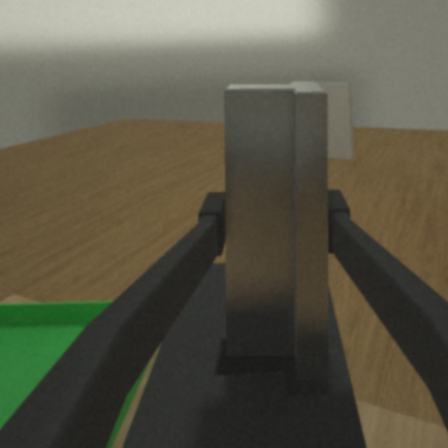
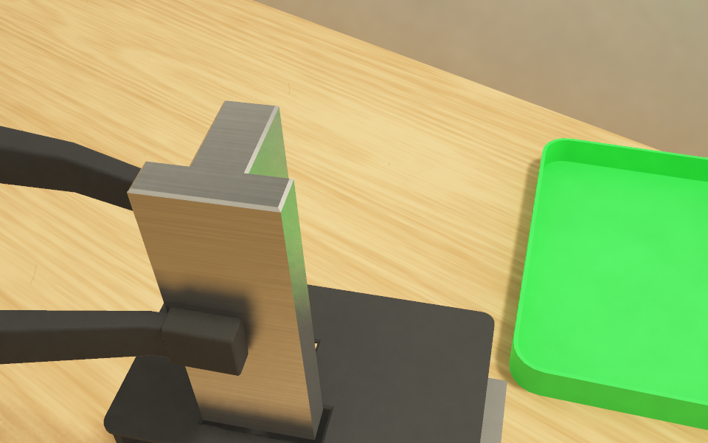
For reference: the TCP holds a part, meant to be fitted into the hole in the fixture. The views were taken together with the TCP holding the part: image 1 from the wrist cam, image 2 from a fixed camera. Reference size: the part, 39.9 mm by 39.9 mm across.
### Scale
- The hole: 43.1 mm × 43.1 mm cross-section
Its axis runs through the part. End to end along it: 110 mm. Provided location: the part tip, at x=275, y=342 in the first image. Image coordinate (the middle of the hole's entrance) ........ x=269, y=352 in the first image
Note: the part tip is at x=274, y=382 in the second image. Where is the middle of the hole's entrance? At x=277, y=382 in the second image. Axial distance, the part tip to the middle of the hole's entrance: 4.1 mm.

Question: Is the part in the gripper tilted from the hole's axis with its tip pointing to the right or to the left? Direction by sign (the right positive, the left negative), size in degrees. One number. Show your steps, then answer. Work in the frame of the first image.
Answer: Tip at x=275, y=342
50 mm back along its center line: x=274, y=227
If it were straight, that would be at x=269, y=226
The difference has a component of 4.8 px to the right
At about 2.35 px/mm, that's 4.8 / 2.35 = 2.0 mm
Its top leans asin(2.0 / 50) = 2° that way, so its tip points to the left
Answer: -2

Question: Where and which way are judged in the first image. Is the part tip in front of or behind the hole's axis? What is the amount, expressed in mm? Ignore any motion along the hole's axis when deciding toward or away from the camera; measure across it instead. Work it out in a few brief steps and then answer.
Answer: The first image: tip at x=275, y=342, hole at x=269, y=352
The second image: tip at x=274, y=382, hole at x=277, y=382
Let g be the gap along the axis, d the offset away from the first image's camera, and s the offset to the right in the first image
s ≈ 2.6 mm
In the first image it looks 3.3 mm out along the axis: 0.79 g + 0.61 d = 3.3
In the second image it looks -0.9 mm across the axis (right is positive): 0.93 d - 0.36 s = -0.9
Solving: g = 4.1 mm, d = 0.0 mm
Answer: 0.0 mm

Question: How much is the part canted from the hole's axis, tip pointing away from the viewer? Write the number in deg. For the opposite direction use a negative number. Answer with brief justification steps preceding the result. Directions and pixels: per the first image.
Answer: If it were straight, the part would be seen about 54° from end-on
It's seen about 53° from end-on
Its top leans 54 - 53 = 1° toward the viewer, so its tip points away from the viewer
Answer: 1
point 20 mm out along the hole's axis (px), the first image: x=267, y=306
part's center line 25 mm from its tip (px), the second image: x=266, y=340
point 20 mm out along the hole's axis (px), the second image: x=272, y=349
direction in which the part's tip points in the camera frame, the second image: [0.04, 0.70, 0.71]
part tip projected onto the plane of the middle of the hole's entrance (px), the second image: x=275, y=388
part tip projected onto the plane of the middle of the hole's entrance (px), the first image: x=275, y=352
